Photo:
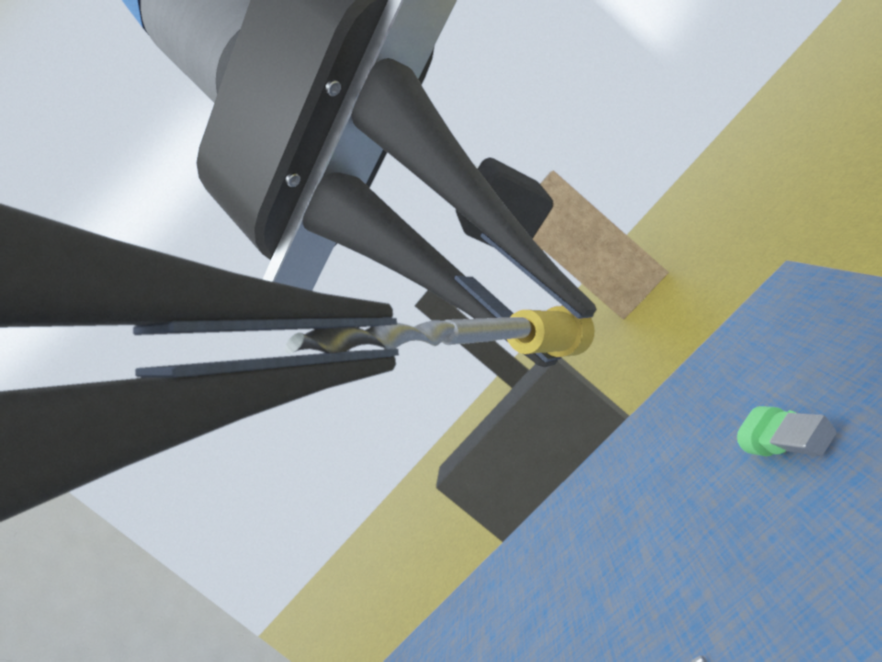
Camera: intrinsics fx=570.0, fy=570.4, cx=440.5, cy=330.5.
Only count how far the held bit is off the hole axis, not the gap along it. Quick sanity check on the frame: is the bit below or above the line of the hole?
Above

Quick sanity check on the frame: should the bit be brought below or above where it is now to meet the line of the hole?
Below

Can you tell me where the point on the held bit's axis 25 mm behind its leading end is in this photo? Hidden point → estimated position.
(463, 331)

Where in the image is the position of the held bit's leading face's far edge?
(515, 327)

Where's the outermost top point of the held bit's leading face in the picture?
(522, 319)

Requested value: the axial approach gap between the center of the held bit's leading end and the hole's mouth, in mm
4.9 mm

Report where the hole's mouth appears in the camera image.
(524, 331)

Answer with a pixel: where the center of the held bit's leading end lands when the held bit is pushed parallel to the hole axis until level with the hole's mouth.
(532, 327)

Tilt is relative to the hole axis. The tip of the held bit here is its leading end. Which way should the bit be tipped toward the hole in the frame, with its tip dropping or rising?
dropping

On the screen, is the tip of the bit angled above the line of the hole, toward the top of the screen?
Yes

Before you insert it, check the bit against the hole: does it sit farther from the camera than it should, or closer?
Closer

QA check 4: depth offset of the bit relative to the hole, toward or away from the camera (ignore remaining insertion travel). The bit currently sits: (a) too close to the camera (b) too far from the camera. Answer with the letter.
a

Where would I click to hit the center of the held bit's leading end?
(522, 327)

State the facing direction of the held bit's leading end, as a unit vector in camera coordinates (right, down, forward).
[0.61, -0.04, 0.79]
